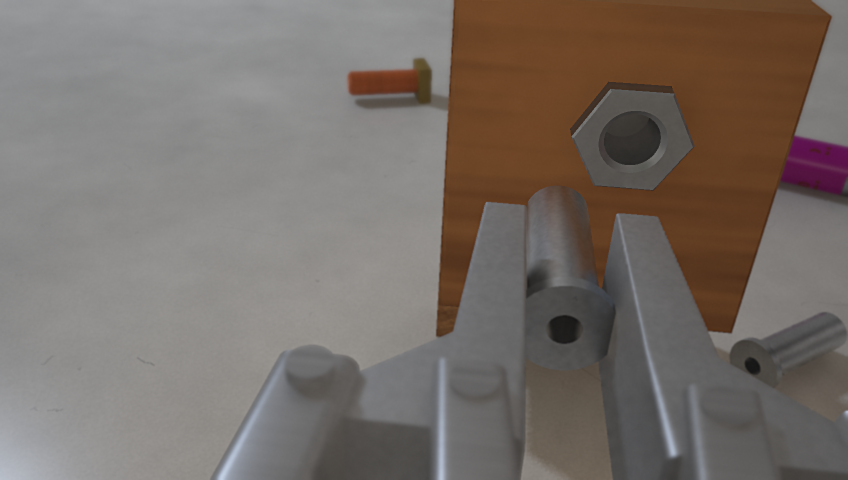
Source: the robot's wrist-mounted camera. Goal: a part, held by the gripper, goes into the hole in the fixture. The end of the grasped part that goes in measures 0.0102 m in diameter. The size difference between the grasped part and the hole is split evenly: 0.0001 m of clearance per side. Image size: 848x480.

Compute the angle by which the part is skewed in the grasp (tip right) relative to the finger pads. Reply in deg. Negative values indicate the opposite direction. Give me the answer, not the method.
-0.1
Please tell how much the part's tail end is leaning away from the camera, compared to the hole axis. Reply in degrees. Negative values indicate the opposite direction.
0.1
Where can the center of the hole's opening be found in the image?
[632, 142]
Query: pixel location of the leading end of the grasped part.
[556, 213]
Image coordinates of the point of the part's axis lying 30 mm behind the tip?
[564, 325]
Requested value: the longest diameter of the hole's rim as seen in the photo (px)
58 px
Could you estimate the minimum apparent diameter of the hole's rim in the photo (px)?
50 px
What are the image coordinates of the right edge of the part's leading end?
[587, 207]
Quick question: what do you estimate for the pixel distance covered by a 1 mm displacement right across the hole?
5.5
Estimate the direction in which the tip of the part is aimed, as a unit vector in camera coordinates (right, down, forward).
[0.12, -0.52, 0.85]
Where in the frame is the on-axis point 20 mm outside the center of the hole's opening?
[647, 191]
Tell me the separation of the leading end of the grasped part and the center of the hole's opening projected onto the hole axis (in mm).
24.8 mm
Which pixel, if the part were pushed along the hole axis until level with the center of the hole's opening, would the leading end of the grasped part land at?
[552, 150]
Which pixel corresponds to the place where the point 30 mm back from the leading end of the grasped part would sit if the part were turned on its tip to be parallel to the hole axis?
[564, 325]
